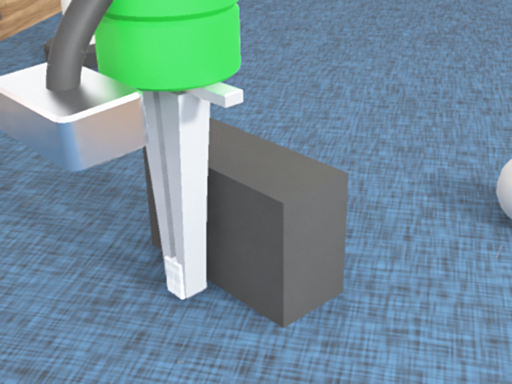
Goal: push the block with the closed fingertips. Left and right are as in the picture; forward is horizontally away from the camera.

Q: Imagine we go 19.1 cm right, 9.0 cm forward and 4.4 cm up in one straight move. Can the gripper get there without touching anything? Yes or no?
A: No
